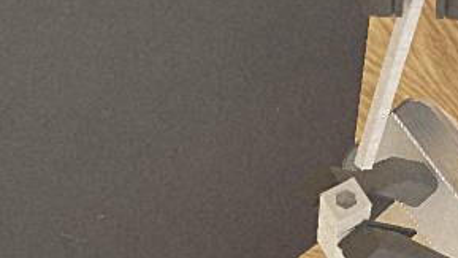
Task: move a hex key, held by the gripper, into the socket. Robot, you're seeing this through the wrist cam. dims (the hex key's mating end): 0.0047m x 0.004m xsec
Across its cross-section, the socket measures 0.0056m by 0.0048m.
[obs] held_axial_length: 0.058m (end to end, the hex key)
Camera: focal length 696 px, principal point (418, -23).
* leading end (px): (363, 163)
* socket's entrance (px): (346, 199)
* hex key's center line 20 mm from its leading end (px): (383, 96)
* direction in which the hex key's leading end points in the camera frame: [-0.25, 0.83, 0.50]
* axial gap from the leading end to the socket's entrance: 17 mm
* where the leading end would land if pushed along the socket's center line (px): (357, 204)
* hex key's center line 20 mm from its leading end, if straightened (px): (371, 108)
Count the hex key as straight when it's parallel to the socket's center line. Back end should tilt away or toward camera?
toward
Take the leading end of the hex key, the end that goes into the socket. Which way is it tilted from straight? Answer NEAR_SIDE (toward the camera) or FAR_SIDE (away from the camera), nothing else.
NEAR_SIDE
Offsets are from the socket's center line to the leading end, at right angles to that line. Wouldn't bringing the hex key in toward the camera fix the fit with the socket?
No
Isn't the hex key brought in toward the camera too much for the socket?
Yes
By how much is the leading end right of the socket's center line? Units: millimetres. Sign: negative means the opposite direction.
+3
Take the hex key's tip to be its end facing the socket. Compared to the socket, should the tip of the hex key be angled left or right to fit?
Right.
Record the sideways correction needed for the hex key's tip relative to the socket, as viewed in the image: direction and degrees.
Right, 7°
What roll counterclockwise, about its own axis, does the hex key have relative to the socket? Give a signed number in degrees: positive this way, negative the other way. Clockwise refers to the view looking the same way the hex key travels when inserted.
-17
